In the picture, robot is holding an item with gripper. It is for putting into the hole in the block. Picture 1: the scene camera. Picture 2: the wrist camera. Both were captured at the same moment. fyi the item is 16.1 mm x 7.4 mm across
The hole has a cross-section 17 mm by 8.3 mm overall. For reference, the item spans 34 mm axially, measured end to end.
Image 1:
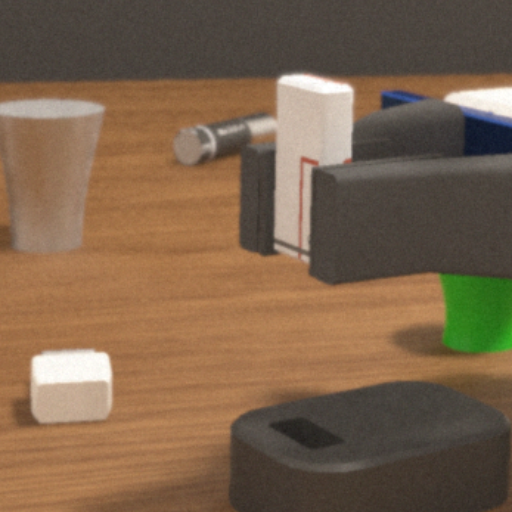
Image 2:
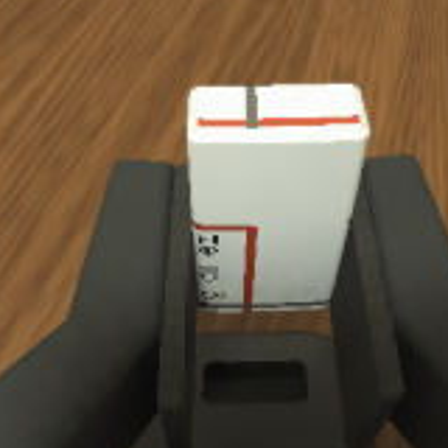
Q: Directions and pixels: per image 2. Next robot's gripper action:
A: It's lined up and straight, so push it straight in.
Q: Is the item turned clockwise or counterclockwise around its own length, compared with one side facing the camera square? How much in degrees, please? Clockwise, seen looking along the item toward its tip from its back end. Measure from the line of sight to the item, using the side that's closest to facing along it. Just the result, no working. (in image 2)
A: counterclockwise, 6 degrees
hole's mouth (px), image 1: (306, 433)
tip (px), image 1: (310, 258)
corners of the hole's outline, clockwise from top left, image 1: (264, 424), (301, 416), (348, 442), (311, 450)
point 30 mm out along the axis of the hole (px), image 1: (309, 279)
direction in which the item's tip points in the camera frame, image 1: [-0.03, 0.99, 0.10]
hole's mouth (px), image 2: (255, 382)
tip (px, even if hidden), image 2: (262, 289)
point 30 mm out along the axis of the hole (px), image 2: (263, 304)
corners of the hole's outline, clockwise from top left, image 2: (203, 361), (305, 359), (308, 401), (201, 403)
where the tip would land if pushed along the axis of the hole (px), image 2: (253, 382)
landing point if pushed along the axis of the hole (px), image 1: (306, 433)
